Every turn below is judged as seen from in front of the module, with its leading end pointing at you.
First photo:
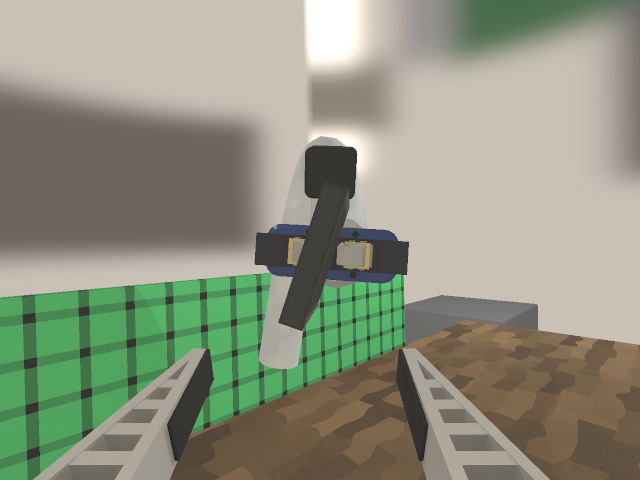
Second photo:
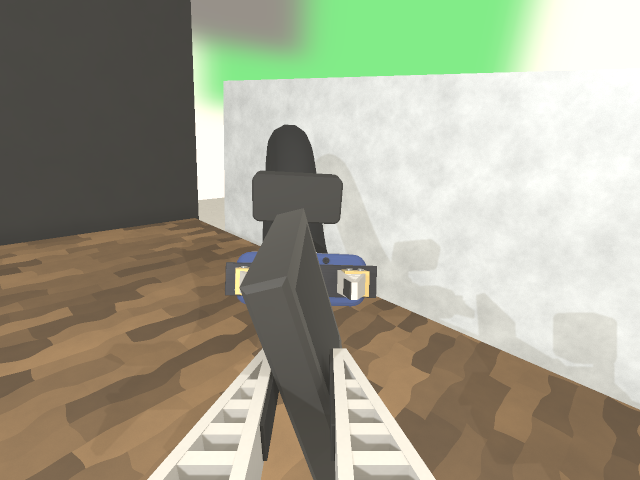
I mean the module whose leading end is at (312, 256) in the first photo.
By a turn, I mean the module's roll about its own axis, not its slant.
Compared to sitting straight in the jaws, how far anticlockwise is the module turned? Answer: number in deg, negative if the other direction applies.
-14
